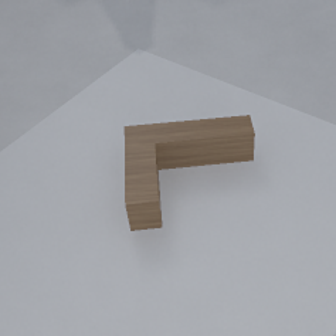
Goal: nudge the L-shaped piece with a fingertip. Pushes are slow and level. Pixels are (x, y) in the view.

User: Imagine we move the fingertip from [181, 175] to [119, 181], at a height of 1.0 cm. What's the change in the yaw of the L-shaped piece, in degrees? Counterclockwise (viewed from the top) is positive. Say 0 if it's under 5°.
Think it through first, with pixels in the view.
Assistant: In the view, it goes mostly left.
The center of mass is at [173, 158].
The push's line passes below the center of mass.
Pushing left, below the center of mass, turns it clockwise.
Answer: -22
